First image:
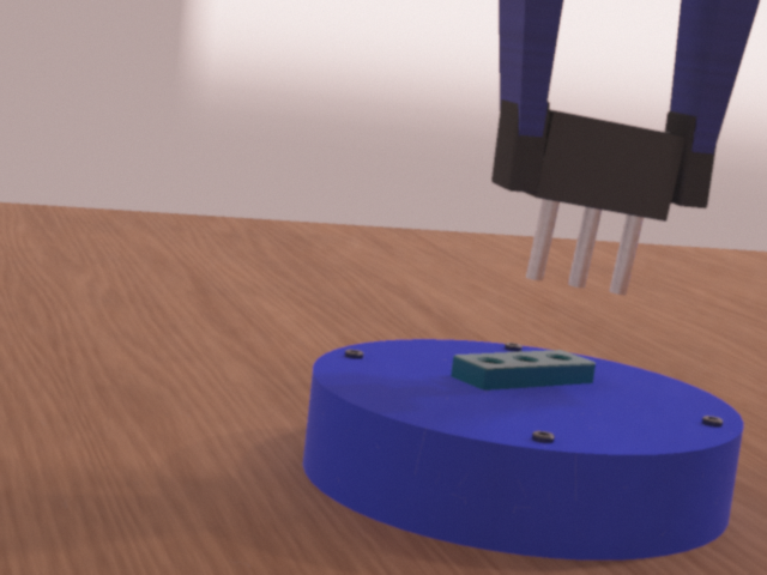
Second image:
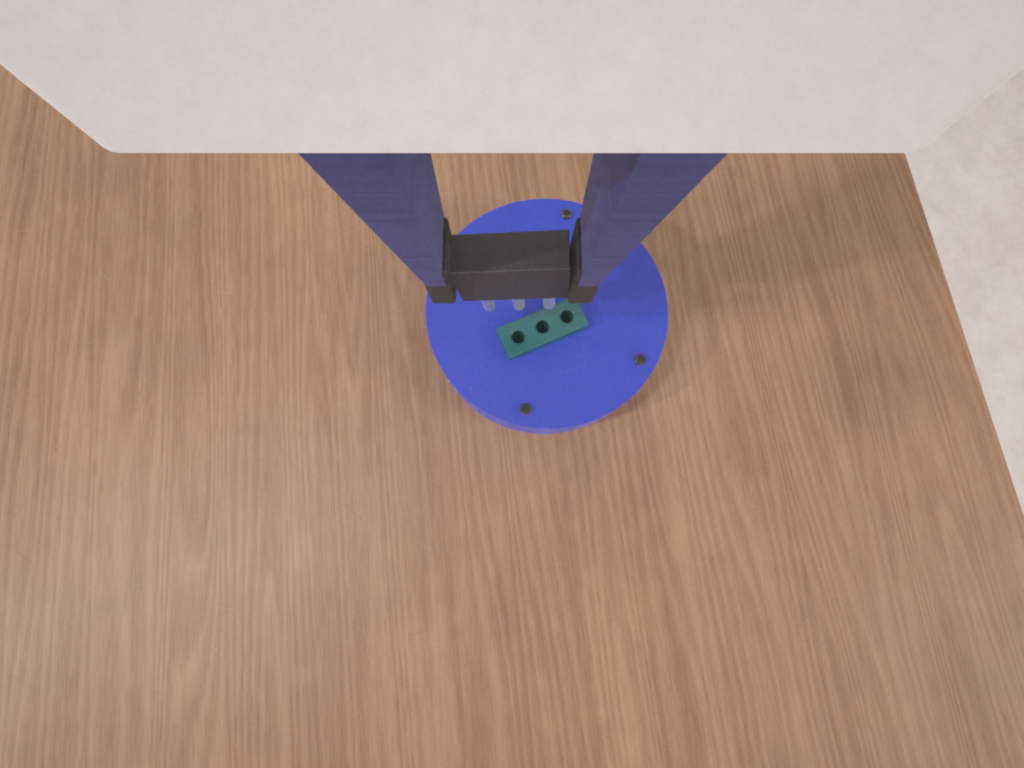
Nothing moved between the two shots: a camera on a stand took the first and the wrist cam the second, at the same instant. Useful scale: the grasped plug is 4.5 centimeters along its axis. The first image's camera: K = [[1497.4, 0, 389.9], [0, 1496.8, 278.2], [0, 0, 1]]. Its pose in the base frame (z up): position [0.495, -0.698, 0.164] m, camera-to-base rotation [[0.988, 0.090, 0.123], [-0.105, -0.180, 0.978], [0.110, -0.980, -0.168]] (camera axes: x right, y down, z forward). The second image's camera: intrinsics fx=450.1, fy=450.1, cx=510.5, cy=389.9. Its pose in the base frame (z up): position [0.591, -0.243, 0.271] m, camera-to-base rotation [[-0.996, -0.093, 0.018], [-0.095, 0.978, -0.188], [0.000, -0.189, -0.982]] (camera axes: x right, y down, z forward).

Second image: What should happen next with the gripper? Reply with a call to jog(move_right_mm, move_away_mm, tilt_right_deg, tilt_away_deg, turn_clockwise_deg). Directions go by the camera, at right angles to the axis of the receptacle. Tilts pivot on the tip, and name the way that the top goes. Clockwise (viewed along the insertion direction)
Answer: jog(11.1, -0.2, 5, 1, -24)
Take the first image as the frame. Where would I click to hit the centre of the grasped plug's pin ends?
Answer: (576, 286)
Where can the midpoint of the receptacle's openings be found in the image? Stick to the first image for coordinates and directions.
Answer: (525, 358)
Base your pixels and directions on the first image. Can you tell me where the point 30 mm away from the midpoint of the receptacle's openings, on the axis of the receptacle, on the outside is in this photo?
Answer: (539, 249)
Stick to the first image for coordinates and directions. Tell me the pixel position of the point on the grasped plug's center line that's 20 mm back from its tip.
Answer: (592, 213)
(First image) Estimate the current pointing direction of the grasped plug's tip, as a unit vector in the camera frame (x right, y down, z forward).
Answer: [-0.19, 0.97, 0.14]
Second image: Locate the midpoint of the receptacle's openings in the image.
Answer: (542, 326)
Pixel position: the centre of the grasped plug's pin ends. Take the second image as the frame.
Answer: (519, 304)
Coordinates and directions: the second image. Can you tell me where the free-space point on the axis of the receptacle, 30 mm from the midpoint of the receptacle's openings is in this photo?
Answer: (548, 300)
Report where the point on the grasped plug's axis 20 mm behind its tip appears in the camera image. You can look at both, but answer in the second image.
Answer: (515, 284)
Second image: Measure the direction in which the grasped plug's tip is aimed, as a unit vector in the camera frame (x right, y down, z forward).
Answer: [0.09, 0.18, 0.98]
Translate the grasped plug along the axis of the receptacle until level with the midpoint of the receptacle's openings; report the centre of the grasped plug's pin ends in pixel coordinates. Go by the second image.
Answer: (518, 322)
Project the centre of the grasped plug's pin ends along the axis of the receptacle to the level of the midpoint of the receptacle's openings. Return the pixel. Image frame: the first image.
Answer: (566, 362)
